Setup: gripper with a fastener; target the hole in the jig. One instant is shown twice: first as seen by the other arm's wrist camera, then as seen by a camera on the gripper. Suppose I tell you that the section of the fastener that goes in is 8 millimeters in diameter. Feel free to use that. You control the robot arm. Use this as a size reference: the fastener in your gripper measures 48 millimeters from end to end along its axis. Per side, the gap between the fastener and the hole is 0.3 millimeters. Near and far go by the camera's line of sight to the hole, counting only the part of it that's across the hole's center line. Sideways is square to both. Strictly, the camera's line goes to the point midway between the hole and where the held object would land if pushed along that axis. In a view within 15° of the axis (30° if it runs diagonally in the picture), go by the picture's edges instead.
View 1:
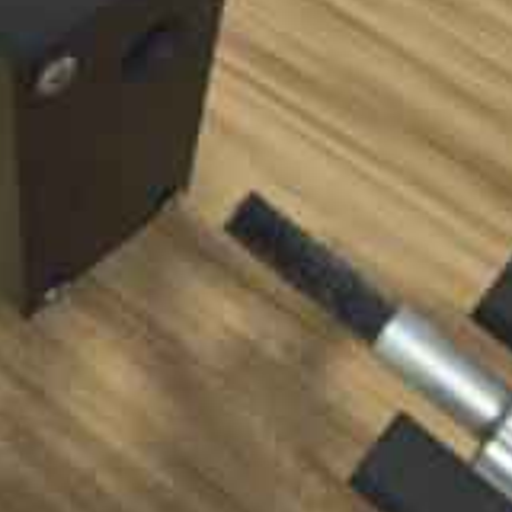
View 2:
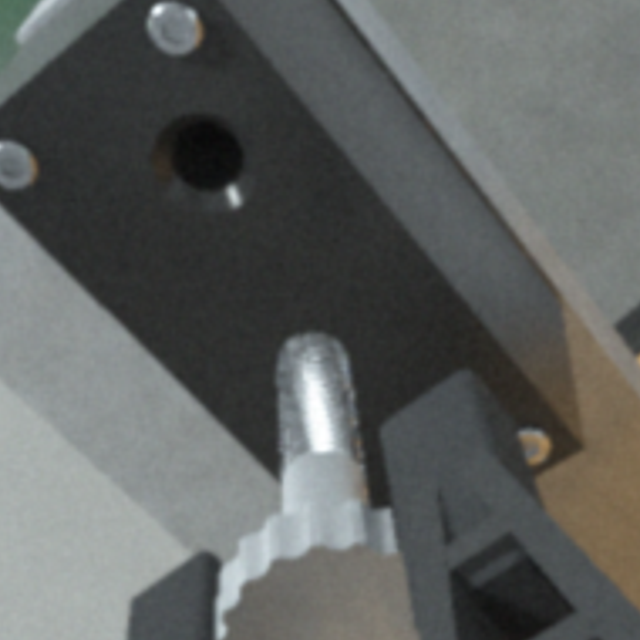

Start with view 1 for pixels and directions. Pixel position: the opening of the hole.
(151, 51)
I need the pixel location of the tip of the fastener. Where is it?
(237, 210)
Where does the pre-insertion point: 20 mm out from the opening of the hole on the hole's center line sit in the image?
(258, 155)
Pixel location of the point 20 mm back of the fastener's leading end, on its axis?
(356, 304)
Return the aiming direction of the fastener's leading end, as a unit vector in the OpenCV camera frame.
[-0.74, -0.55, 0.37]
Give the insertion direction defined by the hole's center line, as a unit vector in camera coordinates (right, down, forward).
[-0.64, -0.63, 0.44]
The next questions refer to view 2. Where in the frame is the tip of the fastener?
(312, 363)
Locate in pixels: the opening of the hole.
(205, 164)
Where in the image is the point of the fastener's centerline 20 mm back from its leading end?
(321, 457)
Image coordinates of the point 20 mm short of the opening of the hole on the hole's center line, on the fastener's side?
(179, 244)
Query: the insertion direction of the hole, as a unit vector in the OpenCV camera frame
[0.02, -0.62, 0.78]
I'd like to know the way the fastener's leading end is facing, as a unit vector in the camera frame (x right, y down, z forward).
[-0.10, -0.55, 0.83]
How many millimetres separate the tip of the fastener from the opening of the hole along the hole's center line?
18.5 mm
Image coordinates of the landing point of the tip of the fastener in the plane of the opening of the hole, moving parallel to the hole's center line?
(322, 282)
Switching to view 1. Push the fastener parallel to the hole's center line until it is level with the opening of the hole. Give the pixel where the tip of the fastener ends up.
(149, 119)
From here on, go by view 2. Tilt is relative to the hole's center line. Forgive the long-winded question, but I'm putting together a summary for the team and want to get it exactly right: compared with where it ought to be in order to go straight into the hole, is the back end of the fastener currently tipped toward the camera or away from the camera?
Toward
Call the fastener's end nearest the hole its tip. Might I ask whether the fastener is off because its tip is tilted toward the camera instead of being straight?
No
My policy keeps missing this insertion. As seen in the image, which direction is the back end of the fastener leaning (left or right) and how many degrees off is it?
Right, 5 degrees
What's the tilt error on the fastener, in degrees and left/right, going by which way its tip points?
5° left
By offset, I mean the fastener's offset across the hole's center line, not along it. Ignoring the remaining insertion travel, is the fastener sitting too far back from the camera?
Yes.
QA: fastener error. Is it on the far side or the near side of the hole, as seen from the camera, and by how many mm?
Far side, 11.2 mm
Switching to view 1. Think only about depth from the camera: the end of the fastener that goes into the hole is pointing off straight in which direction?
Toward the camera
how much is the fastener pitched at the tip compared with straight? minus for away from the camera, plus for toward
+4°
